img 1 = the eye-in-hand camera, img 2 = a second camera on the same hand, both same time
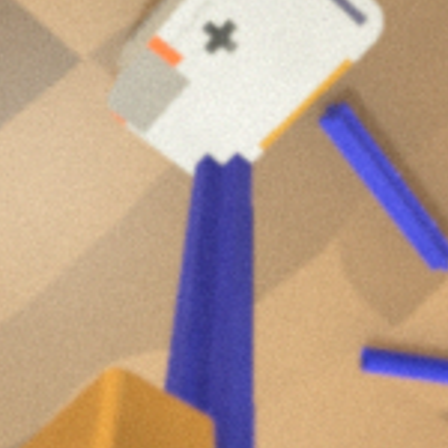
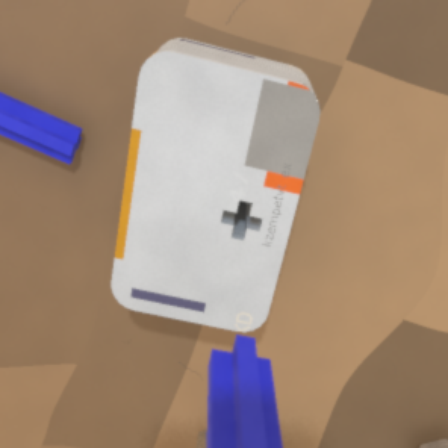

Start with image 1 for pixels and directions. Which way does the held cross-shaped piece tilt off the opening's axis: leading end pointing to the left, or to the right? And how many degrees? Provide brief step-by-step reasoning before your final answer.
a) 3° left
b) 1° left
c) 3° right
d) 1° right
Leading end at [224, 176]
50 mm back along its center line: [212, 354]
If it were straight, that would be at [233, 356]
The difference has a component of 20.5 px to the left
At about 7.16 px/mm, that's 20.5 / 7.16 = 2.9 mm
Its rear end leans asin(2.9 / 50) = 3° that way, so its leading end points to the right
Answer: c
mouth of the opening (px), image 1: [220, 37]
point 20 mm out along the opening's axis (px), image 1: [221, 60]
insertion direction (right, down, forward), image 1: [-0.01, -0.51, 0.86]
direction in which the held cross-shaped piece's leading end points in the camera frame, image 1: [0.05, -0.50, 0.86]
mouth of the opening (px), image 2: [241, 220]
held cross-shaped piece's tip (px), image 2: [239, 362]
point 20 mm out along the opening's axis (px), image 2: [240, 243]
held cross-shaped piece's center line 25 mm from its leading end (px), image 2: [243, 432]
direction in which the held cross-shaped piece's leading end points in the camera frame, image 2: [-0.06, -0.48, 0.87]
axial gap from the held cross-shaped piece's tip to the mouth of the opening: 87.3 mm
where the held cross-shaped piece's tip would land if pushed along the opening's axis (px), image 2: [246, 221]
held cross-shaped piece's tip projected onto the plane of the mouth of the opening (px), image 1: [216, 34]
